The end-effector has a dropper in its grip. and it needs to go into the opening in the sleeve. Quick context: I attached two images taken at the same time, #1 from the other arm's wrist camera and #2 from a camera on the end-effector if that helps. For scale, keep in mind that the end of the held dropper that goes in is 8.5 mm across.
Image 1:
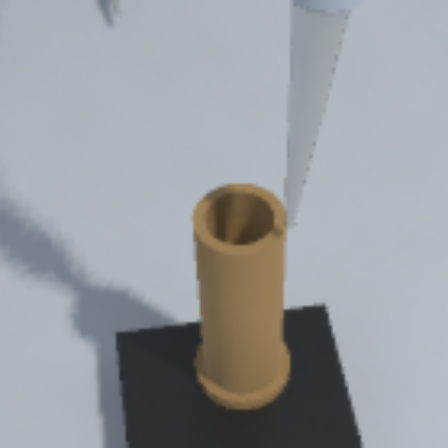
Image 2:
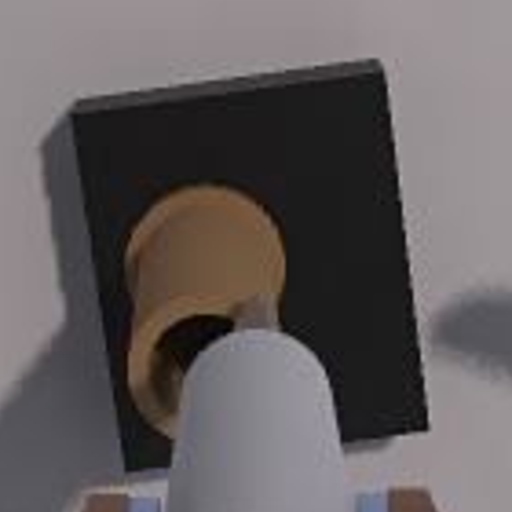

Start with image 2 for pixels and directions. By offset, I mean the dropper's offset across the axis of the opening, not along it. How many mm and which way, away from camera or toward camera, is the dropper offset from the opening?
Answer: 8.3 mm toward the camera.
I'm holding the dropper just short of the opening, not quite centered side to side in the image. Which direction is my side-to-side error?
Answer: Rightward.
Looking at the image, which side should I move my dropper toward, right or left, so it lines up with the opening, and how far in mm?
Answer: Left, 5.6 mm
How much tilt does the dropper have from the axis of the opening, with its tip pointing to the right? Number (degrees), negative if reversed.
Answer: 1
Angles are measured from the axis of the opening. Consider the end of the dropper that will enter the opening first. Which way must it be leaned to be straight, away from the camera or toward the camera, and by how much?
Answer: Toward the camera, 4°
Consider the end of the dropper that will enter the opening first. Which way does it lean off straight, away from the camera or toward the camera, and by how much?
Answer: Away from the camera, 4°
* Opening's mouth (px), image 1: [239, 218]
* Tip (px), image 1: [289, 225]
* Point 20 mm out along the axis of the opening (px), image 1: [238, 136]
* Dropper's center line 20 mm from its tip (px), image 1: [301, 140]
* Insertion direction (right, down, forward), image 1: [-0.01, 0.56, 0.83]
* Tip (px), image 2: [254, 301]
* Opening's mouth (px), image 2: [205, 370]
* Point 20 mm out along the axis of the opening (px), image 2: [206, 426]
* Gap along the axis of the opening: 3.6 mm
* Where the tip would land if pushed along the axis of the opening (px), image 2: [253, 293]
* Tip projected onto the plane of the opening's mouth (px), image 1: [288, 238]
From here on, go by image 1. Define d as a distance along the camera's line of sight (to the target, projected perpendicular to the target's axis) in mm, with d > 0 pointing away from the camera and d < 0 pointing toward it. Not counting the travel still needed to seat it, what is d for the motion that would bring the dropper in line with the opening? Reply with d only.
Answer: 4.8
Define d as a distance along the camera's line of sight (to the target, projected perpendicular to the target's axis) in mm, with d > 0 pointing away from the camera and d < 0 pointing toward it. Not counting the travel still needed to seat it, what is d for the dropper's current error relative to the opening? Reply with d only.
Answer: -4.8
